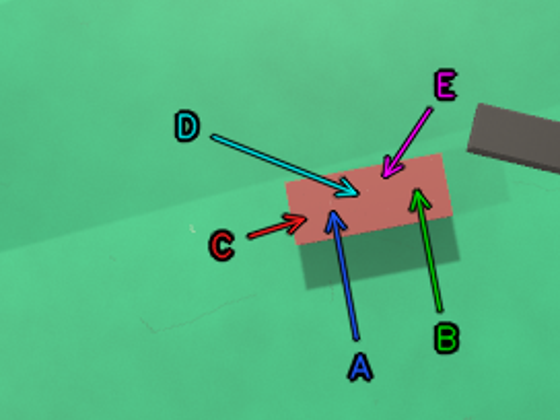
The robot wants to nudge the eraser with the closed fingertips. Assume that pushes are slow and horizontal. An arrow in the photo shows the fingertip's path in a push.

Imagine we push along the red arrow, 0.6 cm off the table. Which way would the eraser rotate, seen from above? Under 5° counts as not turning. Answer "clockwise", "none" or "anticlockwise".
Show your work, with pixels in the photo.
The push goes from [249, 236] to [303, 219].
In the photo, it goes mostly right.
The center of mass is at [369, 199].
The push's line passes through the center of mass.
Pushing right, through the center of mass, slides it with almost no turn.
Answer: none
